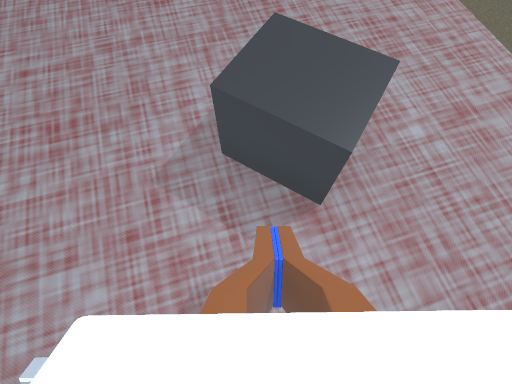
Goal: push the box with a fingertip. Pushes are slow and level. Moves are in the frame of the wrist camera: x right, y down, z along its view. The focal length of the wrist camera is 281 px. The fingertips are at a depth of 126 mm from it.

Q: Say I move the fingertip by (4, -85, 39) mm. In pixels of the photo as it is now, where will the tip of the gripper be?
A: (276, 90)

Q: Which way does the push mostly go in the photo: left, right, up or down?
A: up

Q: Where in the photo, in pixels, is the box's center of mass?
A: (298, 113)

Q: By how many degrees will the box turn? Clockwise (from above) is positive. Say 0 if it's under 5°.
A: 24

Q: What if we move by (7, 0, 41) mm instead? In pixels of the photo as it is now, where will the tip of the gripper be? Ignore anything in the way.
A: (280, 234)

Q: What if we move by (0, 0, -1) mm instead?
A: (273, 248)
